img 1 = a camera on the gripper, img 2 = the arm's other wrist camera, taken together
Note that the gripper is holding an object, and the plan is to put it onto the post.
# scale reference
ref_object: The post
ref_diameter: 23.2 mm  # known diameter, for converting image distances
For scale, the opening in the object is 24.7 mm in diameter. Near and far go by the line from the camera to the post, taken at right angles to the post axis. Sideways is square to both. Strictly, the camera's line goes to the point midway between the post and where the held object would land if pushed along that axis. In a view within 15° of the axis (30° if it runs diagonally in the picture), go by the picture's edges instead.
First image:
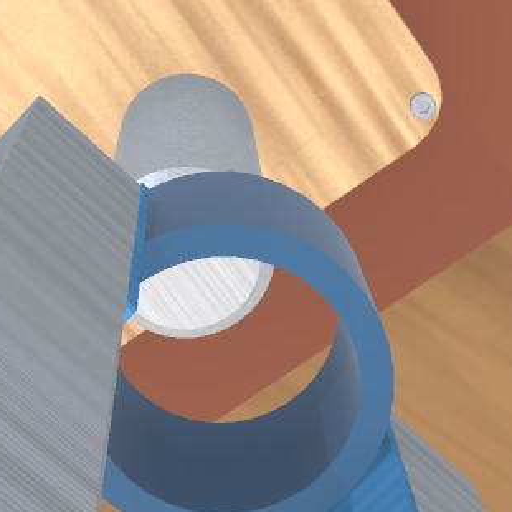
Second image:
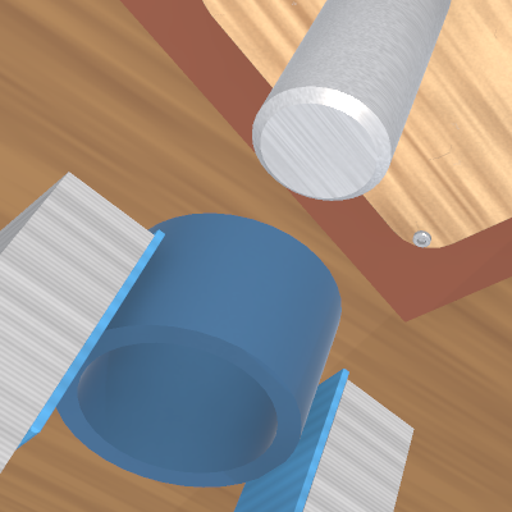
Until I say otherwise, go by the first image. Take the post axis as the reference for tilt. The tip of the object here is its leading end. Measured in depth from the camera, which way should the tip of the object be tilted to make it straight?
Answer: Toward the camera
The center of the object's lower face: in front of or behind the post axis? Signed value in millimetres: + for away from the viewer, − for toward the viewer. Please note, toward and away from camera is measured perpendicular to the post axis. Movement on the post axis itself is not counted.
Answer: -4.3
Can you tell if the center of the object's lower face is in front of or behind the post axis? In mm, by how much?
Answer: 4.3 mm in front
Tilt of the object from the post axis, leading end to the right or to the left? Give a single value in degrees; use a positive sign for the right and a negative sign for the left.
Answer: 0
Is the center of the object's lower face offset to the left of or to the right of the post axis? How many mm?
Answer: 4.0 mm right
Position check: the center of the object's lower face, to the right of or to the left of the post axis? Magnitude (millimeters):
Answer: 4.0 mm right
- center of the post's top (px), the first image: (185, 259)
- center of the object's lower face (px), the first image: (220, 313)
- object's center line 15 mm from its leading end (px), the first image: (222, 365)
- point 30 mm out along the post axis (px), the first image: (183, 351)
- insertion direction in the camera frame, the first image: [-0.02, -0.26, 0.96]
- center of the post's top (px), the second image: (318, 152)
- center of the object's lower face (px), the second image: (233, 294)
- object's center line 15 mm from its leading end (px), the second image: (195, 375)
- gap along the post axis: 30.2 mm
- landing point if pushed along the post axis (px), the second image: (296, 171)
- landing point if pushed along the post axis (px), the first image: (215, 225)
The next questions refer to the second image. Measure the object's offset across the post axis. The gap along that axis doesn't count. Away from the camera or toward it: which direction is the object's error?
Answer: Away from the camera.
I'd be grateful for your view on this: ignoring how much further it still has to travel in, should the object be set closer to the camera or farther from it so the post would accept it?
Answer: closer
